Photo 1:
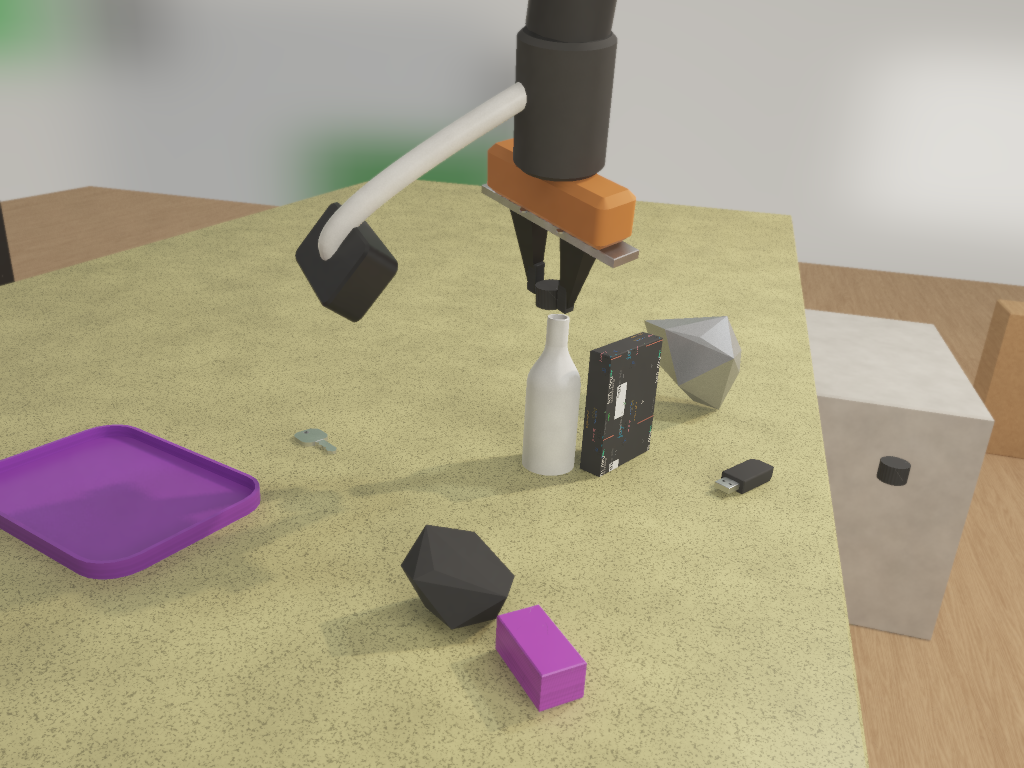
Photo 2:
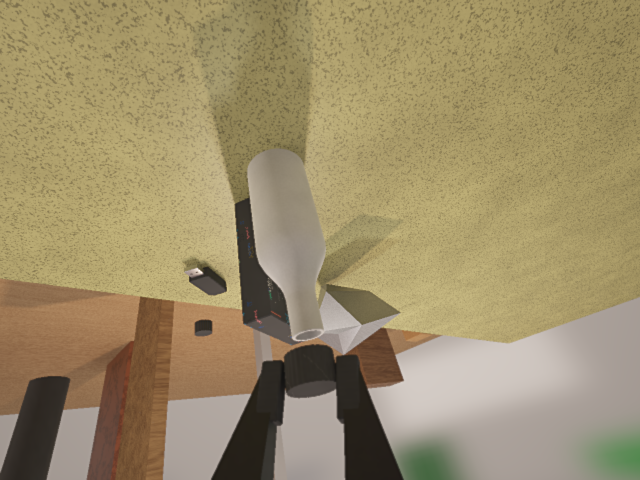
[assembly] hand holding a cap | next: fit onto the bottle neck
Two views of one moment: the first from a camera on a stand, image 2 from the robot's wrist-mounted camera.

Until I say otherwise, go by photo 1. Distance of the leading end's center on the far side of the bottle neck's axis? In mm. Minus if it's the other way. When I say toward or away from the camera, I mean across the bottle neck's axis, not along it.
-5
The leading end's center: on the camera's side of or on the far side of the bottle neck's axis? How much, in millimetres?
camera's side, 5 mm
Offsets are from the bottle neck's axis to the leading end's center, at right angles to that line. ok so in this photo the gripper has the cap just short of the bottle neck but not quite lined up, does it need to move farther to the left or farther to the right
farther to the right
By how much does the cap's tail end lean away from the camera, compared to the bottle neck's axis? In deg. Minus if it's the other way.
-6.7
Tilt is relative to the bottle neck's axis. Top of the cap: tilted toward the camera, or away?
Toward
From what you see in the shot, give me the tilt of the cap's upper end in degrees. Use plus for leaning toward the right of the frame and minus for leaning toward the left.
-4.0°
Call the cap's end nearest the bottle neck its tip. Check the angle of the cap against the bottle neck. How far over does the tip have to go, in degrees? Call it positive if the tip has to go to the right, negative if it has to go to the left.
-4.0°
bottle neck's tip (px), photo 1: (558, 316)
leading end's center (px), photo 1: (550, 304)
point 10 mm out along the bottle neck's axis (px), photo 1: (559, 302)
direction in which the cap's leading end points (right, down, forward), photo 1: [0.03, 0.88, 0.47]
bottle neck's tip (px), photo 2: (308, 335)
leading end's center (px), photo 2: (308, 354)
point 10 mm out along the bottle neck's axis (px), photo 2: (313, 358)
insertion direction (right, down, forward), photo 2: [-0.22, -0.80, 0.56]
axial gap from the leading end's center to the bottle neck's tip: 10 mm
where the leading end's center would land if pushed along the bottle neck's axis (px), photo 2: (304, 330)
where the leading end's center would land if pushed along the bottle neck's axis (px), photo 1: (549, 318)
